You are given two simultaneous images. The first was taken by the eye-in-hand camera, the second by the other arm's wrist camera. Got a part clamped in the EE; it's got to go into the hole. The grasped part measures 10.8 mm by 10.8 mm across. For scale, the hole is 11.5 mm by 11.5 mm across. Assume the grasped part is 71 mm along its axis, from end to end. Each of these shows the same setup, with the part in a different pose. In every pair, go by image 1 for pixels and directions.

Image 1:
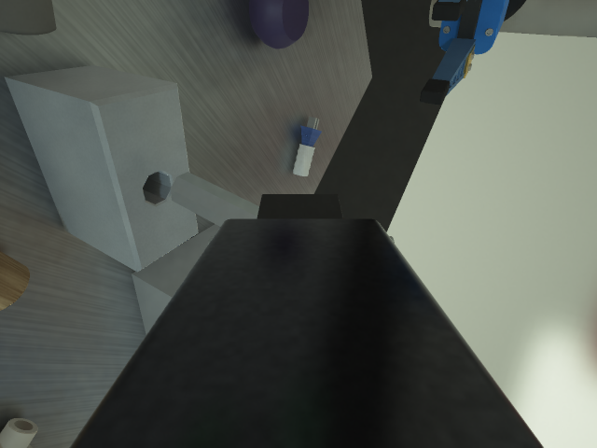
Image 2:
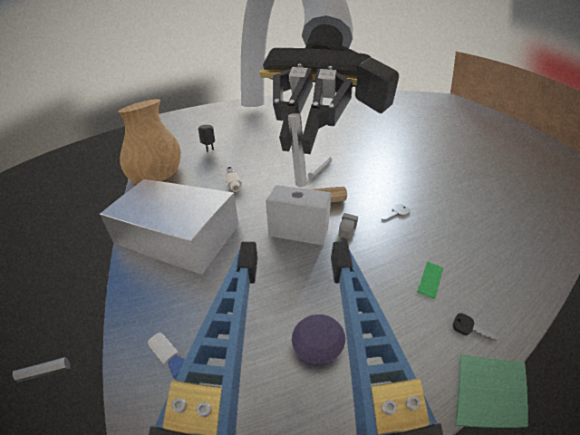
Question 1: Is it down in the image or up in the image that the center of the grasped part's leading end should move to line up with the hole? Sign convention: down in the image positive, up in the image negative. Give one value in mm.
3
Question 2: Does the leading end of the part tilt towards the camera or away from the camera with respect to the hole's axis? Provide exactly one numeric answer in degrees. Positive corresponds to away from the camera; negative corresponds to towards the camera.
-3

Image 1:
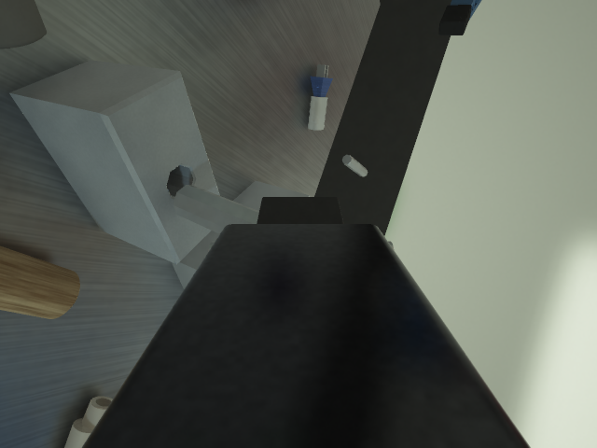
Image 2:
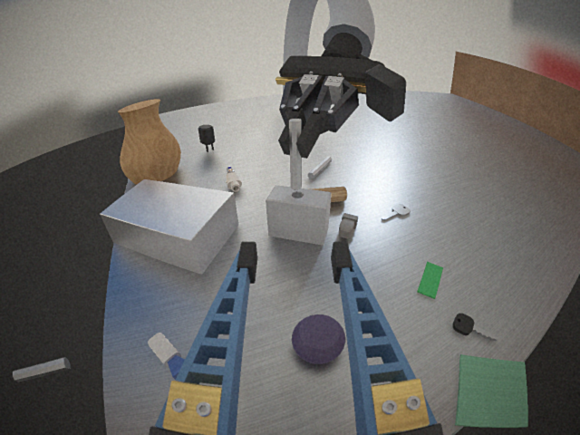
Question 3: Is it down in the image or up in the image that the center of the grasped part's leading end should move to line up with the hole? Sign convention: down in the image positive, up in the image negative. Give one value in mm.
-5
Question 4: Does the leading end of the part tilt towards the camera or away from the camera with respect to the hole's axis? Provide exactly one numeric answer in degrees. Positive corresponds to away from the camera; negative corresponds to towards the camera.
1

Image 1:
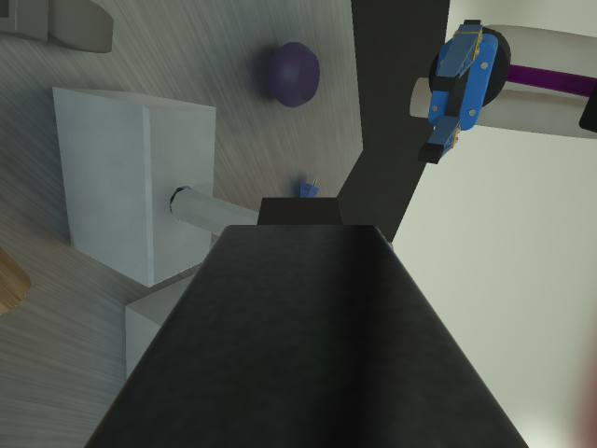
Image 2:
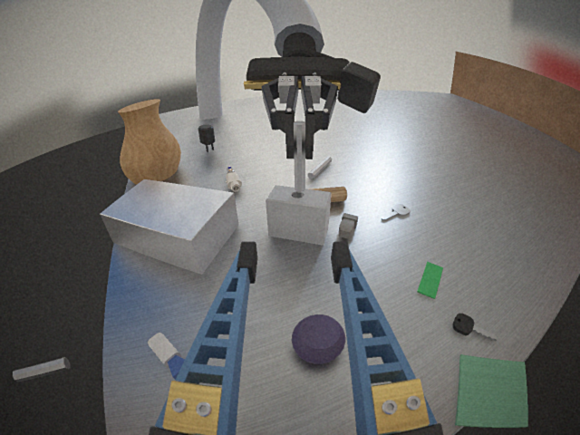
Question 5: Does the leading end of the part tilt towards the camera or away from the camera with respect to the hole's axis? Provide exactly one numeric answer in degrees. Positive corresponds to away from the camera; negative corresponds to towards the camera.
0
